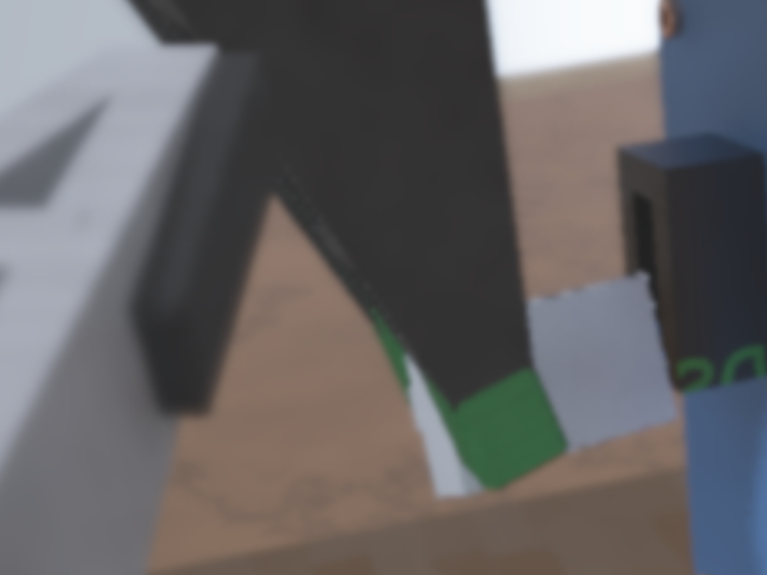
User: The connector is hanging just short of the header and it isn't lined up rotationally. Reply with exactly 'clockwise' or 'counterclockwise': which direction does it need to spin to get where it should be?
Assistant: clockwise

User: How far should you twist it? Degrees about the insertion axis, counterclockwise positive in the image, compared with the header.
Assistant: -17

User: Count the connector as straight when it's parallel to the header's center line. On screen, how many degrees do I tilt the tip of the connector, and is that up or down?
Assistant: 3°, down

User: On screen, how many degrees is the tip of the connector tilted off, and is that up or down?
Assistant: 3°, up

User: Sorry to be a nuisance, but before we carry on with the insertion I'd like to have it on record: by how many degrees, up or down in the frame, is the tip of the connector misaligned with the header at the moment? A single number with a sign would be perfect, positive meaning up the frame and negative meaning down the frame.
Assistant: +3°

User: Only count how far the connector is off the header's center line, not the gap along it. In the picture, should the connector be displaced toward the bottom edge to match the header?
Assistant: No

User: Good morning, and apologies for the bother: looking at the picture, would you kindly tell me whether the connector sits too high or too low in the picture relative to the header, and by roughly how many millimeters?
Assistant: Too low, by 7.0 mm

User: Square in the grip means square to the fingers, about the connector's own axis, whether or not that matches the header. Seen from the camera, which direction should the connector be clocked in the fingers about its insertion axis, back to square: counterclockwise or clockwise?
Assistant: clockwise

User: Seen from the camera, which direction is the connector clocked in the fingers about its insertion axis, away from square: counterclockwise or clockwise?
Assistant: counterclockwise

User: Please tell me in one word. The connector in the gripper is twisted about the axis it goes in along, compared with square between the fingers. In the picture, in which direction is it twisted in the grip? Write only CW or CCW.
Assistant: CCW

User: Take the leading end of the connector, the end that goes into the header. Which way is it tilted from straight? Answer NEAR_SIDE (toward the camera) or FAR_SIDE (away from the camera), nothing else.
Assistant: FAR_SIDE

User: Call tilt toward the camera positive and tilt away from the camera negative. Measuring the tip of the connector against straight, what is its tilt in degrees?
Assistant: -12°

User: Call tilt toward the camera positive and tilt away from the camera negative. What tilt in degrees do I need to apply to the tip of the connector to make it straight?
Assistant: +12°
